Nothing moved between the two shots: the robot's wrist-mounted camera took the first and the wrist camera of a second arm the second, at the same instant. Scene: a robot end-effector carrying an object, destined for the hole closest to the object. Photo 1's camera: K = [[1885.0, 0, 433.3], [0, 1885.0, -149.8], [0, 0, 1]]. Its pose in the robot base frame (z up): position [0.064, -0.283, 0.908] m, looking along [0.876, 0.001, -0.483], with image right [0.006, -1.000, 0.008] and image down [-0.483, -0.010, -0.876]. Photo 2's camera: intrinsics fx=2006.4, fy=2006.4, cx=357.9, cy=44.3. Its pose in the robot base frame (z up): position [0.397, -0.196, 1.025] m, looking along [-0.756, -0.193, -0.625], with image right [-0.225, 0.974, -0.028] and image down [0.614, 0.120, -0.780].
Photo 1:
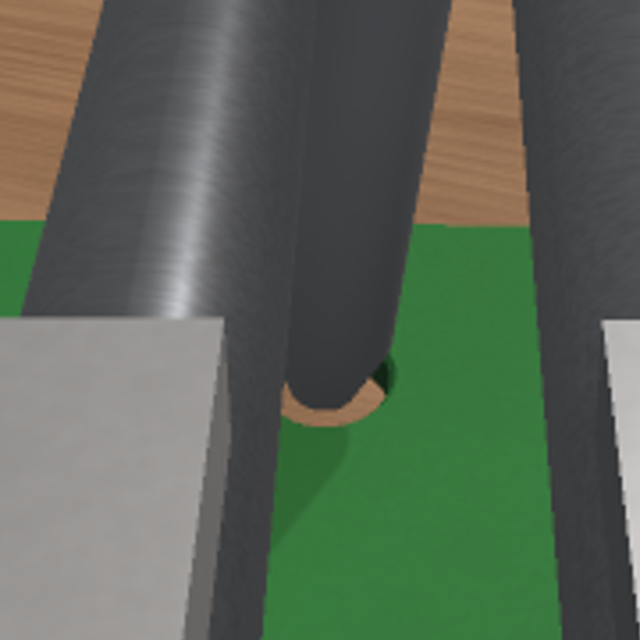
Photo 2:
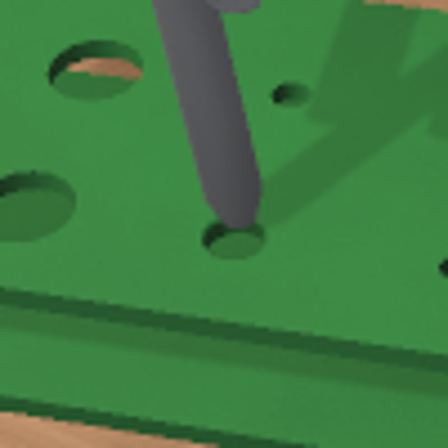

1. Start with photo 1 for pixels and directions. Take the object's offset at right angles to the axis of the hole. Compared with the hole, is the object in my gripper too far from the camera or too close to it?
It's too close to the camera.
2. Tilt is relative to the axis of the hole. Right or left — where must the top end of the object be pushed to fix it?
It must be pushed to the left.
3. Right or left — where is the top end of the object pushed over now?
It is pushed over to the right.
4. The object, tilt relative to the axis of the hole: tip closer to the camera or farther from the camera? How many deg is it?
Farther, 0.8 deg
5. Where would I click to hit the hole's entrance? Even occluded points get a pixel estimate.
(326, 374)
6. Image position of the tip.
(322, 385)
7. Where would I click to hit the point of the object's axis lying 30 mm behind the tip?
(369, 76)
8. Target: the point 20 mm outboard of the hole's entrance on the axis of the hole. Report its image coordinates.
(321, 176)
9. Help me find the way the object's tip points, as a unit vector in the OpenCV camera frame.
[-0.14, 0.86, 0.48]
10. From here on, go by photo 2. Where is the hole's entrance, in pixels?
(235, 236)
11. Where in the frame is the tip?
(240, 218)
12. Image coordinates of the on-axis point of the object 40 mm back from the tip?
(189, 21)
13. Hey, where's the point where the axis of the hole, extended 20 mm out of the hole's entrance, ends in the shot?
(226, 143)
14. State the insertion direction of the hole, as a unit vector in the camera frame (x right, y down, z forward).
[0.03, 0.78, 0.63]
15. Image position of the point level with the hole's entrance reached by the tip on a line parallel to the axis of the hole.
(241, 224)
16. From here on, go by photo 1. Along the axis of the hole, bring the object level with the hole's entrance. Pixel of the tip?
(322, 400)
